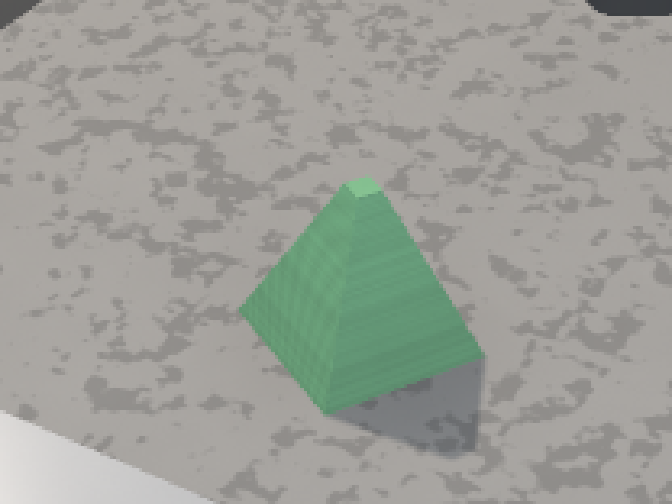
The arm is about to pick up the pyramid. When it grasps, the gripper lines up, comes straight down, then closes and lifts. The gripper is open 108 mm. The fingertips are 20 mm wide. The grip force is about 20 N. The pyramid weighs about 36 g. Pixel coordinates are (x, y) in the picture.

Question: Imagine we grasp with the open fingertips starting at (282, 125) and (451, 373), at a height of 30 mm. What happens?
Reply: It's held firmly, and lifts cleanly.
